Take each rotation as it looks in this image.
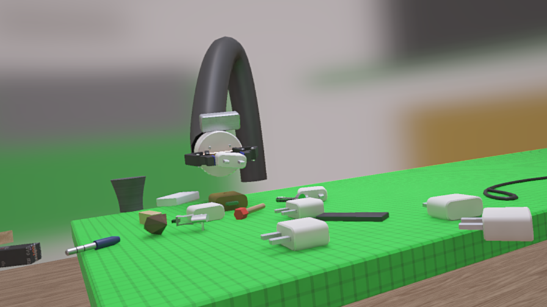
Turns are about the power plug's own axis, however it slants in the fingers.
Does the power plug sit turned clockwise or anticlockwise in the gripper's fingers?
clockwise
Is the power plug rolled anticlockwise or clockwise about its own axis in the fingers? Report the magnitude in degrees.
10 degrees clockwise
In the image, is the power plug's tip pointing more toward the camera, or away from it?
toward
